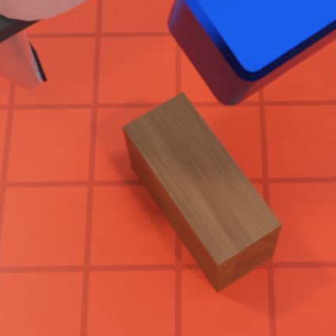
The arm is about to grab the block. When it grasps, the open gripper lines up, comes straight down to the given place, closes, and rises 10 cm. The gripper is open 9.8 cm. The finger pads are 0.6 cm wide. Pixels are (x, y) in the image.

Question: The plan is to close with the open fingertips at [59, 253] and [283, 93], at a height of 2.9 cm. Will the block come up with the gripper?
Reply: Yes.
